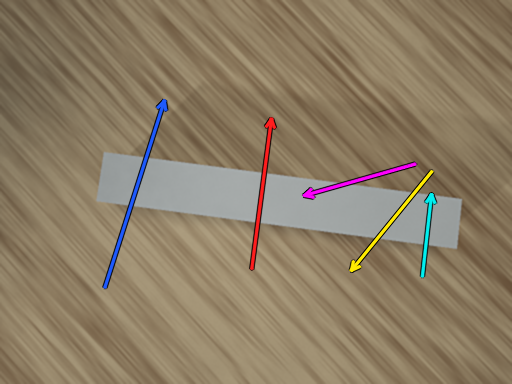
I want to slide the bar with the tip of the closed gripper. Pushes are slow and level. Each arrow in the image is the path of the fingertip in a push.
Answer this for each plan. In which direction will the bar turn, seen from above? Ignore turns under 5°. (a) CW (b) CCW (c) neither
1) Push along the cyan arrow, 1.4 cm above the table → b
